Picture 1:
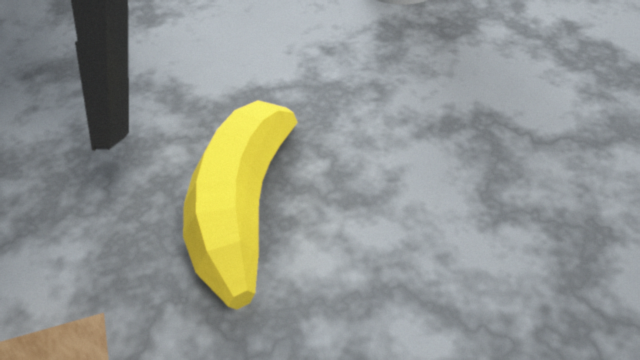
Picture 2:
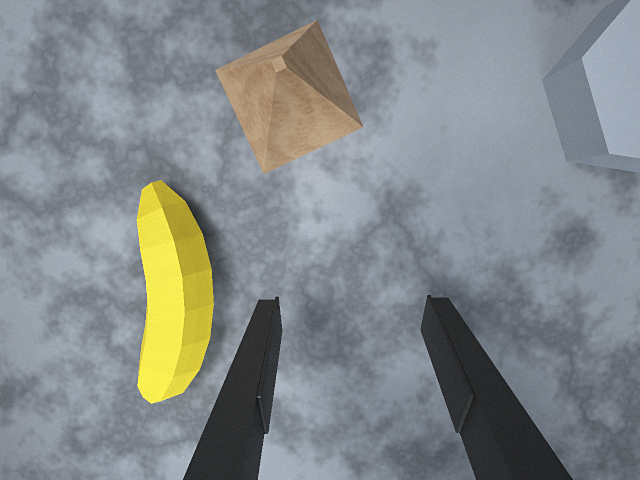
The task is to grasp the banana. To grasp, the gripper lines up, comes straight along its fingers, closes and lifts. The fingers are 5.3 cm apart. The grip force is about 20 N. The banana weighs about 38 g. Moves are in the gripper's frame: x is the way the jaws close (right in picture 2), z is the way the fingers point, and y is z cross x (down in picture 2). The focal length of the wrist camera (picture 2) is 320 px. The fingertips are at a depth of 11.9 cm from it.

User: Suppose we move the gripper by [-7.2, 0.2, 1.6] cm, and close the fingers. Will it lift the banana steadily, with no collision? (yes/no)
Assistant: yes
